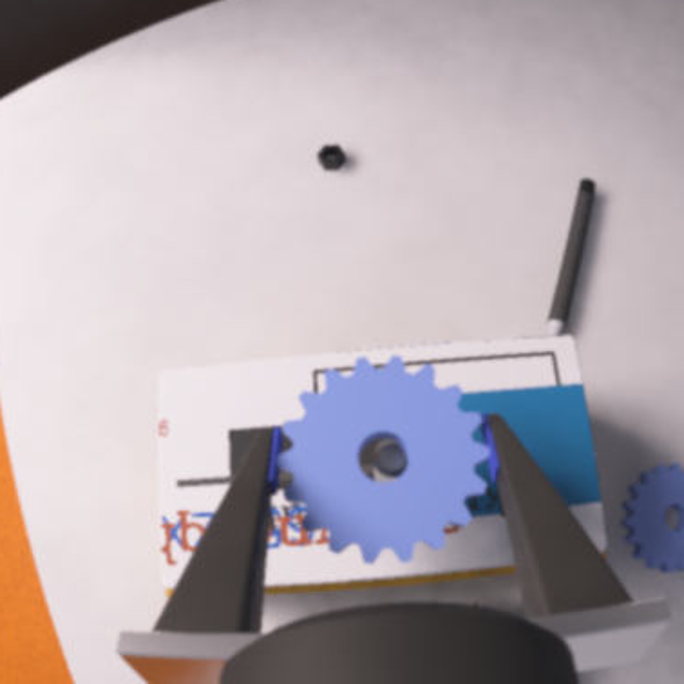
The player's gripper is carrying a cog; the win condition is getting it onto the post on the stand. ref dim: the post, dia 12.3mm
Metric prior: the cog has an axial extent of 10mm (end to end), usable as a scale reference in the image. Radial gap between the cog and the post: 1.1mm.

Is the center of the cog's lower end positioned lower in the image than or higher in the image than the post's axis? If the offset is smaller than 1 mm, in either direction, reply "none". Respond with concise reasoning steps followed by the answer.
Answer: Leading end at [383, 462], post at [392, 456]
Gap along the axis ≈ 2.1 mm
Pushed straight on, it lands at [383, 463]
Its miss has a component of 6.5 px down in the image
Scale that way ≈ 3.29 px/mm
Offset = 6.5 / 3.29 = 2.0 mm
=> Lower

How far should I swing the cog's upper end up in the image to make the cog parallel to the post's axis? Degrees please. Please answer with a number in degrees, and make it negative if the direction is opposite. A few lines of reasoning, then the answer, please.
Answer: Leading end at [383, 462]
10 mm back along its center line: [383, 456]
If it were straight, that would be at [383, 455]
The difference has a component of 0.9 px down in the image
At about 3.53 px/mm, that's 0.9 / 3.53 = 0.3 mm
Its upper end leans asin(0.3 / 10) = 2° that way, so its leading end points up in the image
=> 2

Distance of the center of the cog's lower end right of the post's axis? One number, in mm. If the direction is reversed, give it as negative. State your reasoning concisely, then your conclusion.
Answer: Leading end at [383, 462], post at [392, 456]
Gap along the axis ≈ 2.1 mm
Pushed straight on, it lands at [383, 463]
Its miss has a component of 9.5 px left
Scale that way ≈ 3.34 px/mm
Offset = 9.5 / 3.34 = 2.8 mm
=> -2.8

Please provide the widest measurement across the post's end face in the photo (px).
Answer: 28

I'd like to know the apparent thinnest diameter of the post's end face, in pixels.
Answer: 27

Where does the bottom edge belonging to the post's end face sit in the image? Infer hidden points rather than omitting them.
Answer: [392, 470]

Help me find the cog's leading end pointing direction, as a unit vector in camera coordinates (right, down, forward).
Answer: [0.03, 0.21, 0.98]
